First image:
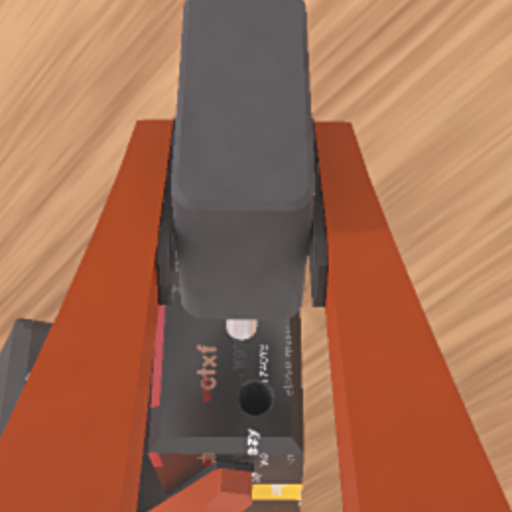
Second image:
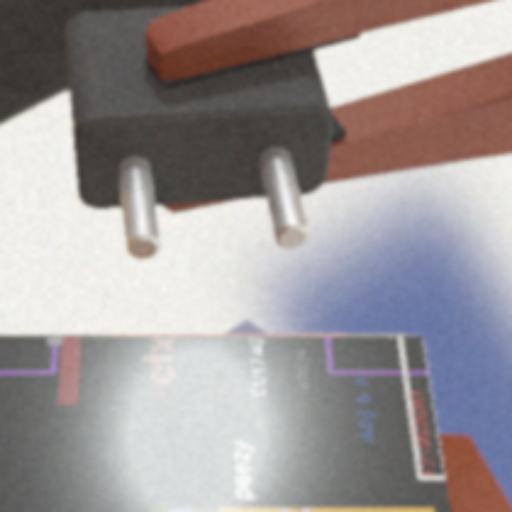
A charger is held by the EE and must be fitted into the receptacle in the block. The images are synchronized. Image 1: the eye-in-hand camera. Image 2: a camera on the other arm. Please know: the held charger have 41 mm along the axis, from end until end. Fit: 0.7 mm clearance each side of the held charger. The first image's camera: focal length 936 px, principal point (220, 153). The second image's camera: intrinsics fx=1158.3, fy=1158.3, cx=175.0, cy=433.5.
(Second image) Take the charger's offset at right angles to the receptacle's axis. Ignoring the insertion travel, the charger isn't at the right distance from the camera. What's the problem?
It's too close to the camera.

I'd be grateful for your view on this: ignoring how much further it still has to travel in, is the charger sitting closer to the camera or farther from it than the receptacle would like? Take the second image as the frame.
closer

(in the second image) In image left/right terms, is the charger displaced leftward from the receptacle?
Yes

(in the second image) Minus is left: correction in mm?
1.2 mm

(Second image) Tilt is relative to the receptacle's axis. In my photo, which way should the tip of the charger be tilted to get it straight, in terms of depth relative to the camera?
Away from the camera

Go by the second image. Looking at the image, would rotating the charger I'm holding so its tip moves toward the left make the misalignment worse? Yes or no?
No
